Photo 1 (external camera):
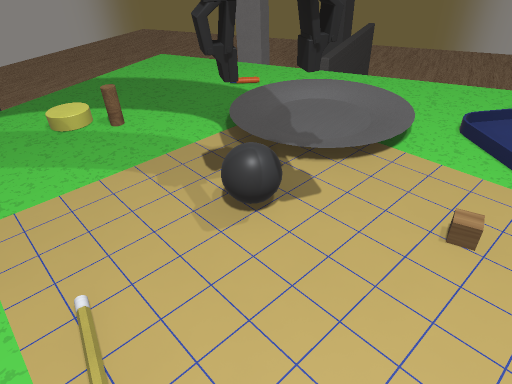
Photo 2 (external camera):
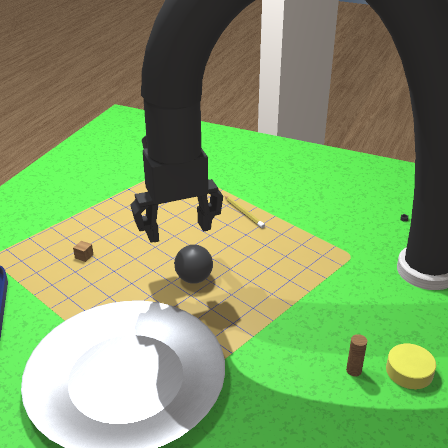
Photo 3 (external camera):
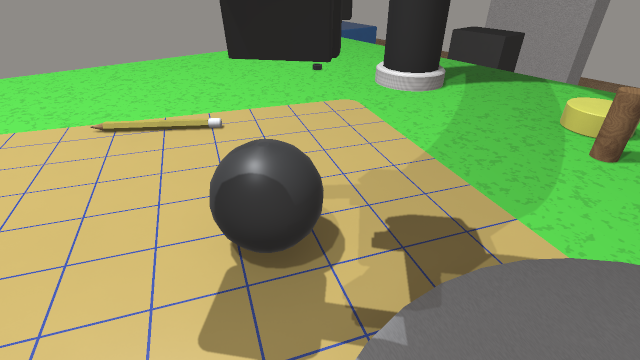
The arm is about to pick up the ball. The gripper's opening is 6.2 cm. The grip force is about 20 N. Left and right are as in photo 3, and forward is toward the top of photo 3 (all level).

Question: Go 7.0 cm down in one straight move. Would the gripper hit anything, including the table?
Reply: Yes.
